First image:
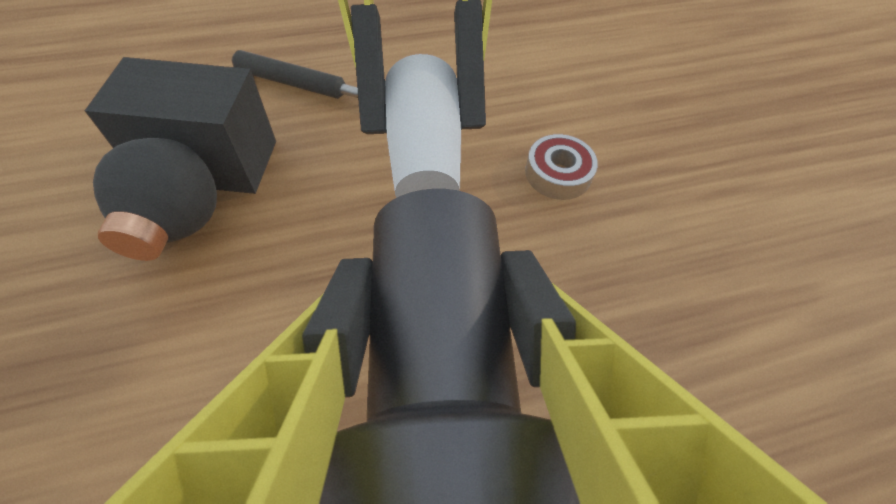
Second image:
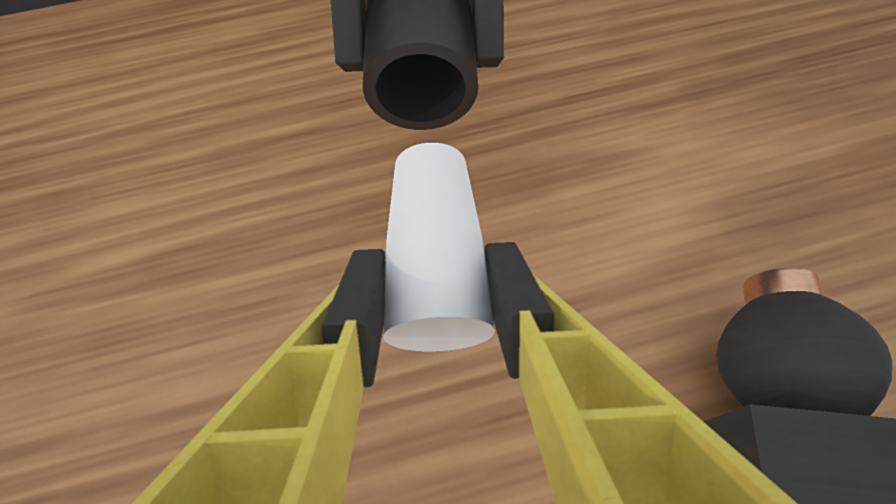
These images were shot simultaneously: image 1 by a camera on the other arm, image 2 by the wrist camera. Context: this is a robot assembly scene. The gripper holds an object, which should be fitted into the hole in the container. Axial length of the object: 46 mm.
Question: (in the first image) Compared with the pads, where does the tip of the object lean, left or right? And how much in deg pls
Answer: 0°
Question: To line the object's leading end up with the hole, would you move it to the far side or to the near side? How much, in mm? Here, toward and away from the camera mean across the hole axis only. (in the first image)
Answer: Near side, 8 mm
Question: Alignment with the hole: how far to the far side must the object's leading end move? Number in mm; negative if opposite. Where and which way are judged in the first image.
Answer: -8
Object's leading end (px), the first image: [427, 192]
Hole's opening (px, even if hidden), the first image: [435, 228]
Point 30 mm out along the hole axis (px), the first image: [431, 141]
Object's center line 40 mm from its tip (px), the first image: [422, 97]
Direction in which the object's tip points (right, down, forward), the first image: [0.07, 0.84, -0.54]
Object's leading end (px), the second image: [430, 165]
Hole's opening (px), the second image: [420, 90]
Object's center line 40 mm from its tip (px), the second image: [438, 311]
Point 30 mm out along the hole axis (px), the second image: [423, 185]
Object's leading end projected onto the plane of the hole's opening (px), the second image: [428, 112]
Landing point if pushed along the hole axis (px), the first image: [429, 246]
